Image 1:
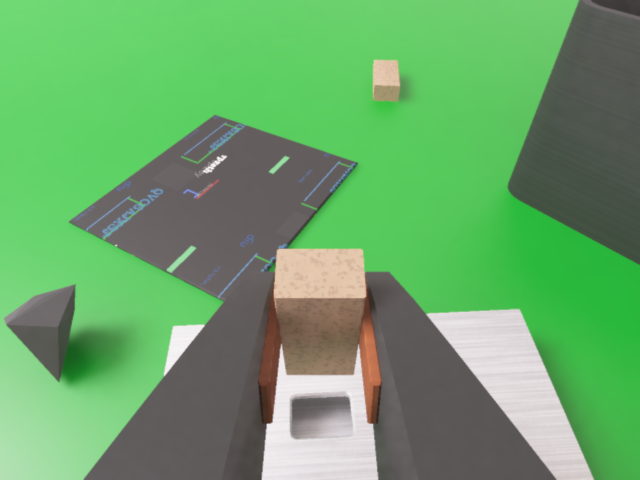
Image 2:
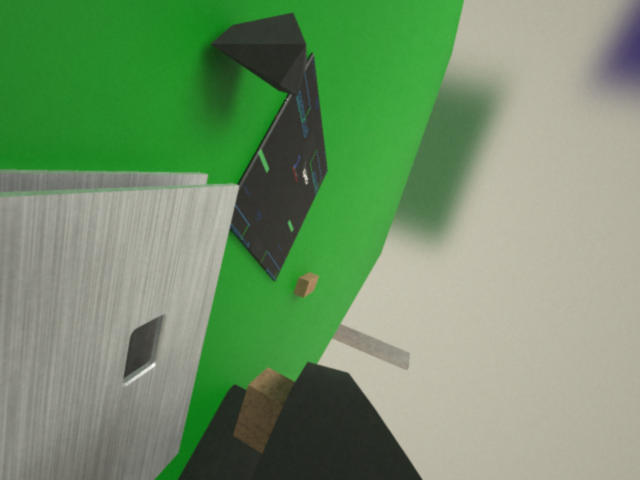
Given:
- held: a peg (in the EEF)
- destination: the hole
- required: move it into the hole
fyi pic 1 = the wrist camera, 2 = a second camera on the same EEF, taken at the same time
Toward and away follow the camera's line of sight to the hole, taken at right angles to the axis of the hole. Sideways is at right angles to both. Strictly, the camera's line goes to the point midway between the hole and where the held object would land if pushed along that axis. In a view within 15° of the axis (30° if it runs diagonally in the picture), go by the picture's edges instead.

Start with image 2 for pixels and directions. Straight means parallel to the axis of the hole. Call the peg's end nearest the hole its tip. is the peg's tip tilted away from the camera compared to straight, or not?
yes

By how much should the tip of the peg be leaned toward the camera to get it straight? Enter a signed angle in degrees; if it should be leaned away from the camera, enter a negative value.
4°

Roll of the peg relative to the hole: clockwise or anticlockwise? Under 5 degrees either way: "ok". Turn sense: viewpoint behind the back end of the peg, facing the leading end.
ok

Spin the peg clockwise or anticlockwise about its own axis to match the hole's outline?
Anticlockwise
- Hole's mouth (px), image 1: x=321, y=414
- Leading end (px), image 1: x=320, y=354
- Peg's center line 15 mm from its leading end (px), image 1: x=319, y=314
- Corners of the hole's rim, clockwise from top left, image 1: x=291, y=395, x=349, y=392, x=354, y=434, x=291, y=438
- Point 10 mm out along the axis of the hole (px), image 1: x=322, y=395
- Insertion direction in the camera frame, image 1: [0.00, 0.69, 0.73]
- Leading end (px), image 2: x=251, y=400
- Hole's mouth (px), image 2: x=145, y=349
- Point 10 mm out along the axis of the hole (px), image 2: x=181, y=367
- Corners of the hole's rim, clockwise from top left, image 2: x=132, y=332, x=165, y=314, x=156, y=363, x=123, y=386
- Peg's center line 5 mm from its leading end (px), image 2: x=271, y=411
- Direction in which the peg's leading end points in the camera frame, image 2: [-0.89, -0.34, 0.30]
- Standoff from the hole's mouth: 27.9 mm
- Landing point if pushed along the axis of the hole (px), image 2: x=145, y=347
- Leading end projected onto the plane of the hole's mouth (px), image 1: x=320, y=414

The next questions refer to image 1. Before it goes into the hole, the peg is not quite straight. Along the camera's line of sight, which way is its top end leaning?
Toward the camera
